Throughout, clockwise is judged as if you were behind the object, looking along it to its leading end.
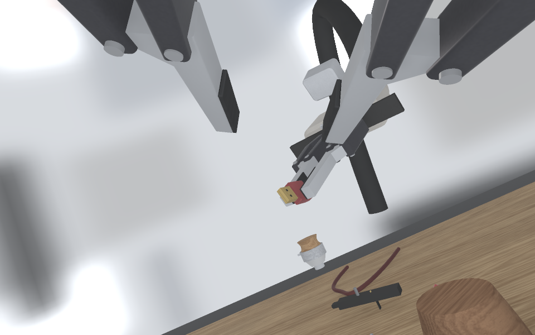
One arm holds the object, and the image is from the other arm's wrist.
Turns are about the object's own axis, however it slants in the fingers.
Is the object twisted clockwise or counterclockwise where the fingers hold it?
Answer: Clockwise
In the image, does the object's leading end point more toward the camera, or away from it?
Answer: Toward
